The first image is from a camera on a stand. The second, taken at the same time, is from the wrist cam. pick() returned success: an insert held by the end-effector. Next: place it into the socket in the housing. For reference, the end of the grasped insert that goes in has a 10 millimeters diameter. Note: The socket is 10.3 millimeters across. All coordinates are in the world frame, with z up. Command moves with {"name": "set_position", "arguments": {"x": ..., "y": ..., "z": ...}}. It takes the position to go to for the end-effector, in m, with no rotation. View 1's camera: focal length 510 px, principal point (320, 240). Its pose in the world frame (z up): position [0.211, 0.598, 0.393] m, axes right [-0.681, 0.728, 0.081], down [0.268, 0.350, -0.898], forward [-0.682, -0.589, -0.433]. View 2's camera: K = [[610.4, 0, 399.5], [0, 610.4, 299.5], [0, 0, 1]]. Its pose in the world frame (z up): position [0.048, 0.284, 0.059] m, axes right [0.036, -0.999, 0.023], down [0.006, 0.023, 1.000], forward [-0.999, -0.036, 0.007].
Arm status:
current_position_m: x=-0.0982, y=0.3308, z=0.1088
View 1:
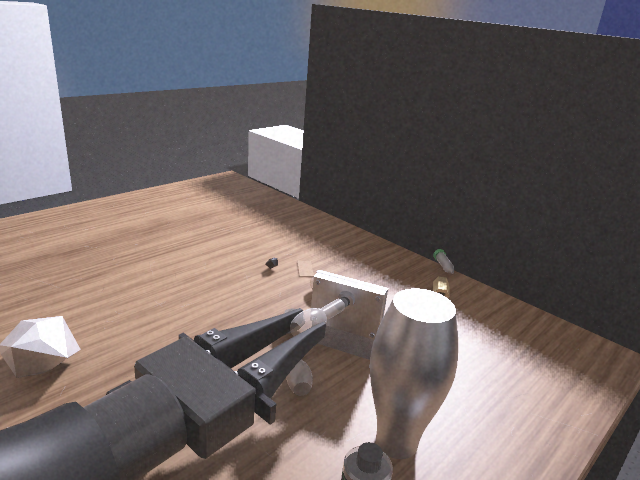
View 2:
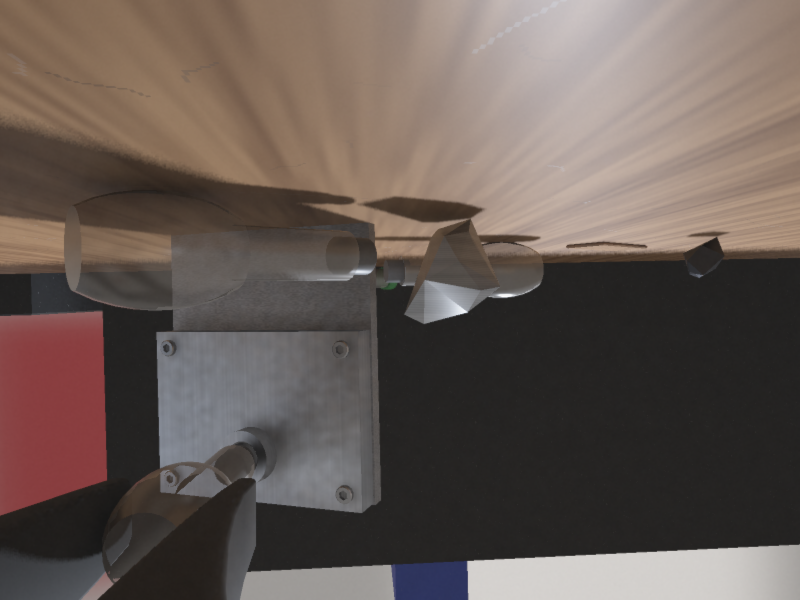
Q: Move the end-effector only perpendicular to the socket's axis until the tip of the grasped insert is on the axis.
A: {"name": "set_position", "arguments": {"x": -0.0982, "y": 0.3308, "z": 0.1087}}
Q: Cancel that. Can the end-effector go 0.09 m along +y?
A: {"name": "set_position", "arguments": {"x": -0.0982, "y": 0.4208, "z": 0.1088}}
